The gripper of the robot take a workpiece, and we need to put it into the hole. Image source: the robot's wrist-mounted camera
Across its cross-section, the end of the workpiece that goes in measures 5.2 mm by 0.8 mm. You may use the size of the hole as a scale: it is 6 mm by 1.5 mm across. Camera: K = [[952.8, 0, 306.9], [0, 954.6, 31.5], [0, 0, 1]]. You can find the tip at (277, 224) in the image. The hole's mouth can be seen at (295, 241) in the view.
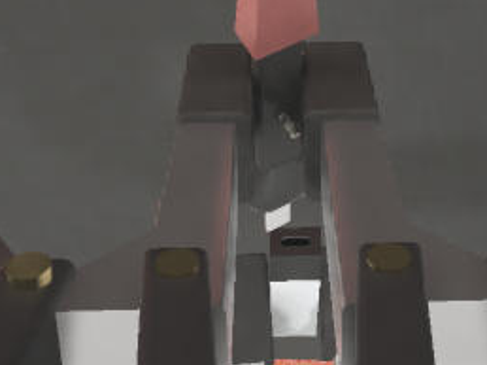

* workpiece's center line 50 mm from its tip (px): (277, 65)
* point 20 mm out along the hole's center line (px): (296, 194)
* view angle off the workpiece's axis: 28.0°
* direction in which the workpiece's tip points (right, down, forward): [-0.02, 0.64, 0.77]
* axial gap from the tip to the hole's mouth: 16.2 mm
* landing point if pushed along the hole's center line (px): (278, 261)
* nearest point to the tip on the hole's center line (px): (296, 204)
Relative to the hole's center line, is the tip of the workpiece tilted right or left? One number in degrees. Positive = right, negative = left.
0.0
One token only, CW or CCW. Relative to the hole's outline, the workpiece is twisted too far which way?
CCW
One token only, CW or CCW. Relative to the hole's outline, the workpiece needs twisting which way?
CW
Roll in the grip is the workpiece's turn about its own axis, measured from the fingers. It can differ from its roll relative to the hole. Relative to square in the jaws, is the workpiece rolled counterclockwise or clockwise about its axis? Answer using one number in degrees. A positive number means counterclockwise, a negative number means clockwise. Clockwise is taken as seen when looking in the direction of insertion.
28.2
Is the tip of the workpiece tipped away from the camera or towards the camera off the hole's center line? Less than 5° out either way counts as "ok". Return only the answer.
ok
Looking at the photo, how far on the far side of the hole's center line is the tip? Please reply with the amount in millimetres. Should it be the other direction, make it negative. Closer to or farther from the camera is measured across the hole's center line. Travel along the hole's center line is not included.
-4.4
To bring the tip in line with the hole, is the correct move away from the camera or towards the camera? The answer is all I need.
away
